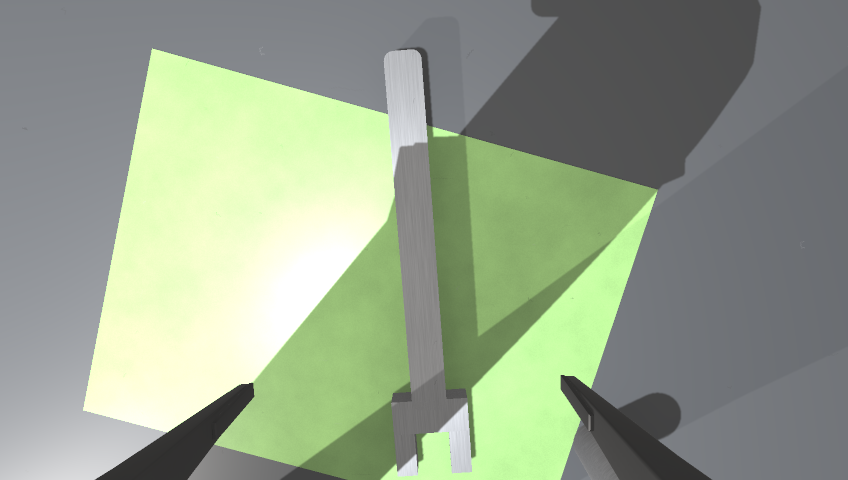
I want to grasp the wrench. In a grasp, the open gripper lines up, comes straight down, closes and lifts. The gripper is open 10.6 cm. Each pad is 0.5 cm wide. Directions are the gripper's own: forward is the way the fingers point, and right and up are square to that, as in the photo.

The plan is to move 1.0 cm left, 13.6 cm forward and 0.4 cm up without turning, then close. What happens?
It's held firmly, and lifts cleanly.
